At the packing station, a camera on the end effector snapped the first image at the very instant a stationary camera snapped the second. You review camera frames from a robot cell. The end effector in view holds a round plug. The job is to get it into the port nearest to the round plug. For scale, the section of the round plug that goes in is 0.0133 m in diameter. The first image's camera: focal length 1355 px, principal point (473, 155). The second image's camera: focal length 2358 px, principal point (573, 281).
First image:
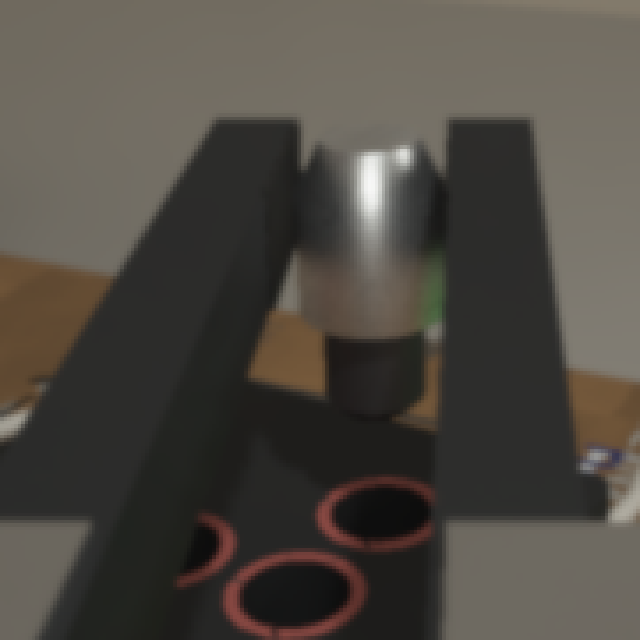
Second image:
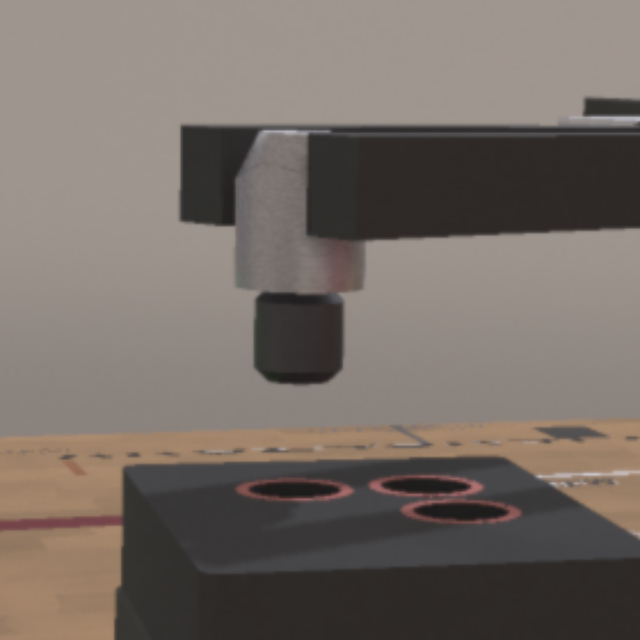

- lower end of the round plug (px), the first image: (376, 403)
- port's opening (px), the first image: (381, 512)
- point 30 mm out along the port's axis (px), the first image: (376, 310)
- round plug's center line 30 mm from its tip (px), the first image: (371, 189)
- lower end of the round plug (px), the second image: (298, 380)
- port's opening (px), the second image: (294, 489)
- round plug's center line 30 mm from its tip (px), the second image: (301, 178)
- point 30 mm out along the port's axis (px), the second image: (298, 290)
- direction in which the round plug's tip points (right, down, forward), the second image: [-0.03, 1.00, 0.09]
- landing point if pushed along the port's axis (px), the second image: (296, 490)
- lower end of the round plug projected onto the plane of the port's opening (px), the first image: (379, 512)
